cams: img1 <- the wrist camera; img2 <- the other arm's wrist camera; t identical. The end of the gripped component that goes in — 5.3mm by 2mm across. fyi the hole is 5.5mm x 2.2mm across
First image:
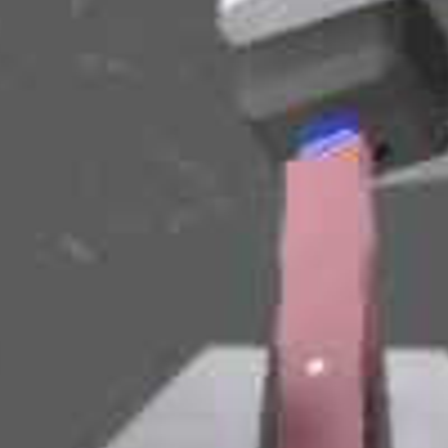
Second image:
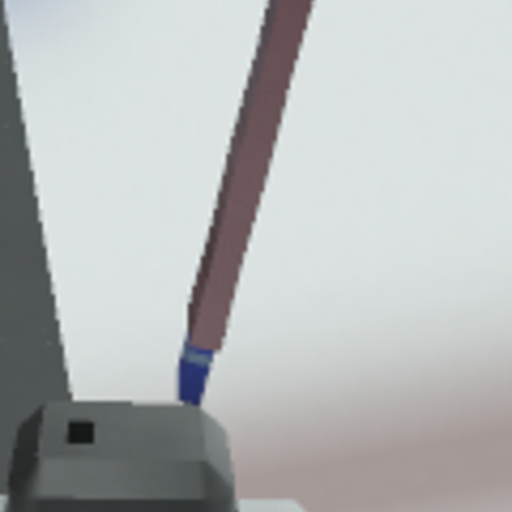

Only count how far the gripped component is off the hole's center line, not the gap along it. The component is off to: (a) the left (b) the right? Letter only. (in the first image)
a
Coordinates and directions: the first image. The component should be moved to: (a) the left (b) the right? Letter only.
b
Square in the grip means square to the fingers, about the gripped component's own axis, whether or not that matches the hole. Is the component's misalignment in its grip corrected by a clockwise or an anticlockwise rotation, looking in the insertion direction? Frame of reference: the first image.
Clockwise
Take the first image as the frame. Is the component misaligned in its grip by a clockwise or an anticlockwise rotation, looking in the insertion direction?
Anticlockwise
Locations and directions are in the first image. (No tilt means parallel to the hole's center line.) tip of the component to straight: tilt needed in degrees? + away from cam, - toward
-14.1°
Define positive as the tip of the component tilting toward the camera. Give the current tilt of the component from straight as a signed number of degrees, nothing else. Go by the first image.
-14.1
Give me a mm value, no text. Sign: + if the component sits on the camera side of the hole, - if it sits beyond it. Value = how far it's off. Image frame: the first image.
8
